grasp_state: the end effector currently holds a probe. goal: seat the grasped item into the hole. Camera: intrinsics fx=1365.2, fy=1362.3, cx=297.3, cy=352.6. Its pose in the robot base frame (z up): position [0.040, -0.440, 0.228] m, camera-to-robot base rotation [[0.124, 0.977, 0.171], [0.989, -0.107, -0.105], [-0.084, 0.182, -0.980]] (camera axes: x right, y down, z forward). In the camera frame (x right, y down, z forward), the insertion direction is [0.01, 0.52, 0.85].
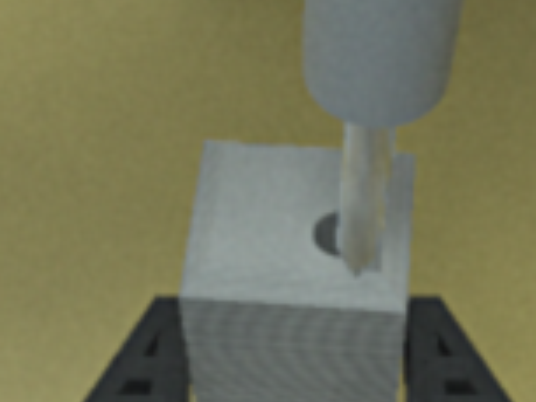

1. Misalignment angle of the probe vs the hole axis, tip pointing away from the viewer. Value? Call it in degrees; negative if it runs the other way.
6
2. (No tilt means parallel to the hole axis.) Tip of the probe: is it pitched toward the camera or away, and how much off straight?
Away, 6°
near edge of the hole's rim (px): (339, 256)
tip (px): (355, 275)
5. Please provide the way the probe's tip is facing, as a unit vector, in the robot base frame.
[0.58, -0.15, -0.80]
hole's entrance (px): (340, 234)
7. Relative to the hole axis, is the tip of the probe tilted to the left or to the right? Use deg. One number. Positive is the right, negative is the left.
-2
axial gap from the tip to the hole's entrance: 0.2 mm
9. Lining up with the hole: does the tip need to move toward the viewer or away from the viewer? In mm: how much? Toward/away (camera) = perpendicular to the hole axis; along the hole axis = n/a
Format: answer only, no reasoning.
away, 4.5 mm
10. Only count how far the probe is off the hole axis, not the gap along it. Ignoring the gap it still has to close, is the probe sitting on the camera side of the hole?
Yes
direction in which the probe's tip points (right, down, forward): [-0.01, 0.43, 0.90]
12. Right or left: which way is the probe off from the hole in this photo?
It's off to the right.
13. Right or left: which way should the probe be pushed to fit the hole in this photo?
It should be pushed to the left.
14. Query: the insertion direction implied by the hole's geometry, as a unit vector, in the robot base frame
[0.66, -0.14, -0.74]
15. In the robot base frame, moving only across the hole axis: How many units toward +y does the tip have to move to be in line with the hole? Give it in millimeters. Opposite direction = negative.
-1.0
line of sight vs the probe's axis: 29°
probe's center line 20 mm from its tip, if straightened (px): (362, 117)
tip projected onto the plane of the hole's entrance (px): (355, 276)
